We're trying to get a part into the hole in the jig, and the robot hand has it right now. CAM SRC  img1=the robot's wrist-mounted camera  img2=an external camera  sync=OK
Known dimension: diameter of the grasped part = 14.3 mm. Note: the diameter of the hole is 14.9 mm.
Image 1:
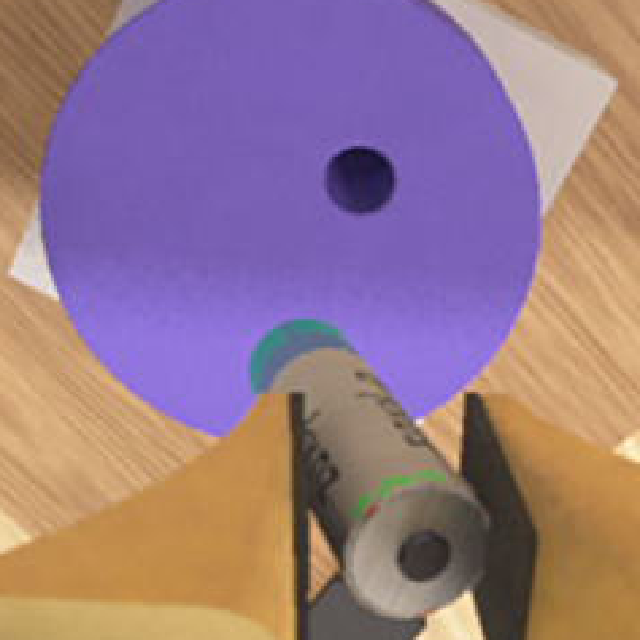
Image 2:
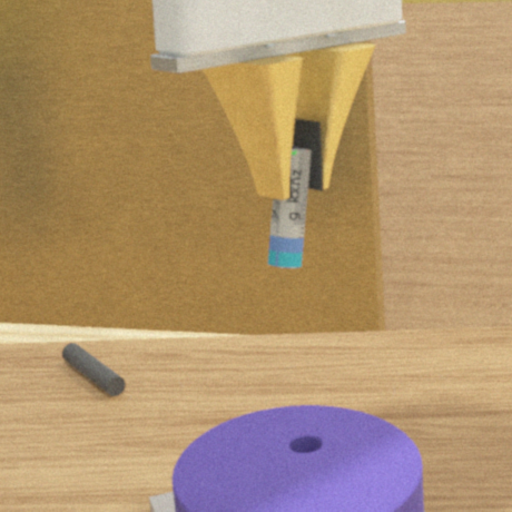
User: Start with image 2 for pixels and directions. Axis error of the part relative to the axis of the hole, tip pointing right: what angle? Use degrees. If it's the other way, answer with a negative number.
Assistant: -9
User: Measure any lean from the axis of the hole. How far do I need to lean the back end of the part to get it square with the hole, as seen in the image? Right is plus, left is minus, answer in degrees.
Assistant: -9°
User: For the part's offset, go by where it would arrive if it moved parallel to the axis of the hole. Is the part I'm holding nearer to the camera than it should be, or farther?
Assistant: It's nearer than it should be.
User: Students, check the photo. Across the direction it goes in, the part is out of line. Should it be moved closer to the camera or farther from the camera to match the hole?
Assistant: Farther
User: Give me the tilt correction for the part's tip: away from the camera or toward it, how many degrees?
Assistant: Away from the camera, 16°
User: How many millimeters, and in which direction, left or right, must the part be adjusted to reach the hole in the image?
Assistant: 3.3 mm, right
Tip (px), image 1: (300, 368)
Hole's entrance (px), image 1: (359, 181)
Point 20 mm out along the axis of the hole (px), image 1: (356, 210)
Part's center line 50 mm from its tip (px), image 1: (421, 553)
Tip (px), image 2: (284, 265)
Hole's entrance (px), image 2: (305, 443)
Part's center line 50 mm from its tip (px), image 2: (294, 148)
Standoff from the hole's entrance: 88.5 mm
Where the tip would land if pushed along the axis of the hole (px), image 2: (298, 448)
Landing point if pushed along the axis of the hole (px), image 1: (335, 182)
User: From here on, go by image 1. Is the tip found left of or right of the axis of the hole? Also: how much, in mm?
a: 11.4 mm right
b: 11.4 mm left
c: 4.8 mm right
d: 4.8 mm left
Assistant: d
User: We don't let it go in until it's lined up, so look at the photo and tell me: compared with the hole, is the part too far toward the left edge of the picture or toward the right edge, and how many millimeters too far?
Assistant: Toward the left edge, 4.8 mm
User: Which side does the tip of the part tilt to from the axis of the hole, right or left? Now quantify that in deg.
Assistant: Left, 16°
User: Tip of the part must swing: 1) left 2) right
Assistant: 2
